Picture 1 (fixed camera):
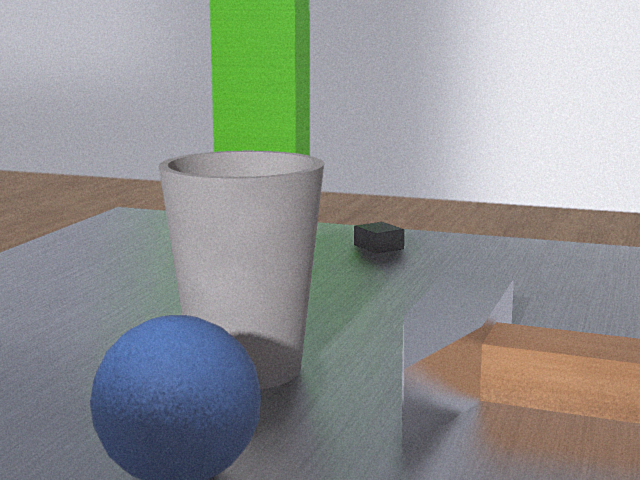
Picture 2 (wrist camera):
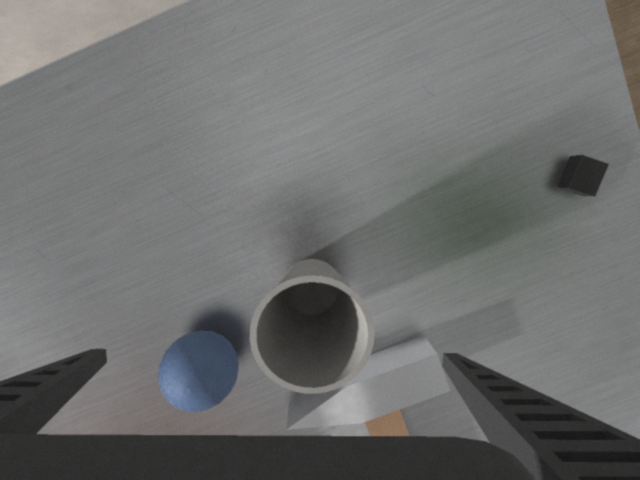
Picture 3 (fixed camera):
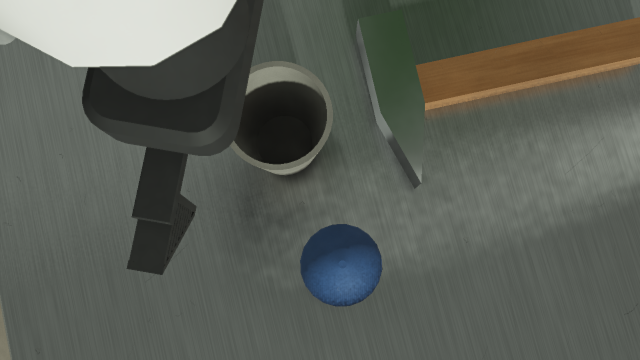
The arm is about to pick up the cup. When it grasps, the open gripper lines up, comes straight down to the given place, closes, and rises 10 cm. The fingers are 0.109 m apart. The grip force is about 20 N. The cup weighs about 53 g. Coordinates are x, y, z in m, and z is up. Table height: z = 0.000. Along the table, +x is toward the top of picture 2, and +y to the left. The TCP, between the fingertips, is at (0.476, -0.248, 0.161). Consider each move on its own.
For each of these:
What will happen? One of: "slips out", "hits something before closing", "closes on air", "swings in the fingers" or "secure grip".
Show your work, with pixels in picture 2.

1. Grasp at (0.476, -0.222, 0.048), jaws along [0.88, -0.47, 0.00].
Open fingertips: (215, 345) and (292, 198)
Their height above the table: 0.048 m
Way in: clear.
Between the pads: nothing. They close 0.009 m to the side of it.
Answer: closes on air

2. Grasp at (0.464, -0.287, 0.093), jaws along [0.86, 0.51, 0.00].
Open fingertips: (310, 228) and (412, 398)
Their height above the table: 0.093 m
Way in: clear.
Between the pads: nothing. They close 0.003 m short of it.
Answer: closes on air

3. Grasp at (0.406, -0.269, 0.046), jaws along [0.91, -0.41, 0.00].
Open fingertips: (294, 441) and (359, 302)
Their height above the table: 0.046 m
Way in: a finger hits the cup at (370, 319).
Answer: hits something before closing
